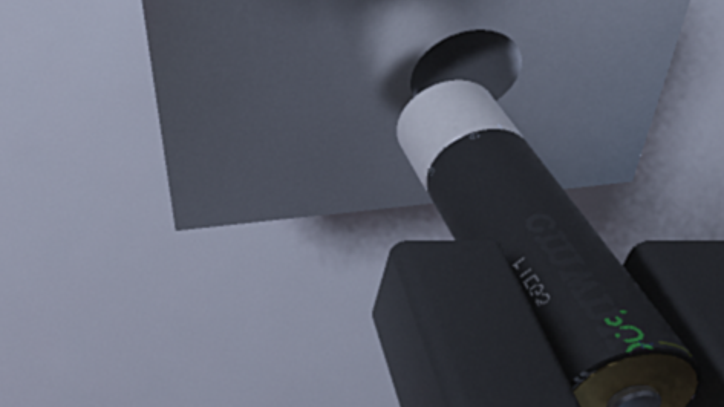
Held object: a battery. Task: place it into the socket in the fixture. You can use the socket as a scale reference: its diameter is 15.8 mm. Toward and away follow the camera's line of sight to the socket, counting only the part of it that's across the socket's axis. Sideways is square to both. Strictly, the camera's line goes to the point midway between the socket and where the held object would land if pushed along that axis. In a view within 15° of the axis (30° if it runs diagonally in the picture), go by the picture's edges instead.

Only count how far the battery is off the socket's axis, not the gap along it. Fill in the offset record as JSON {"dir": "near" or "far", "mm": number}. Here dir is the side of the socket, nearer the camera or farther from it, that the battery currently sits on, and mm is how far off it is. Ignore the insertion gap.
{"dir": "far", "mm": 2.7}

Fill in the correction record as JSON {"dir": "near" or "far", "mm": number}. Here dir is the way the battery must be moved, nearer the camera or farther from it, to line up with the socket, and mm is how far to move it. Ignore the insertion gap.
{"dir": "near", "mm": 2.7}

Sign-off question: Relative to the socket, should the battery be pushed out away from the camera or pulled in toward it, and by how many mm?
In toward the camera, 2.7 mm

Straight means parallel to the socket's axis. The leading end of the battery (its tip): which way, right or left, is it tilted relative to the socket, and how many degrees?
Left, 5°

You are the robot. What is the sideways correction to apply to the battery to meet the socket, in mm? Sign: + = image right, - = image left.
+5.4 mm

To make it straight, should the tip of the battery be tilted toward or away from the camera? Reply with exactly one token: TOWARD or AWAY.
TOWARD

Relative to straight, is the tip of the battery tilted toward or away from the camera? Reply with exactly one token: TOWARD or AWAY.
AWAY
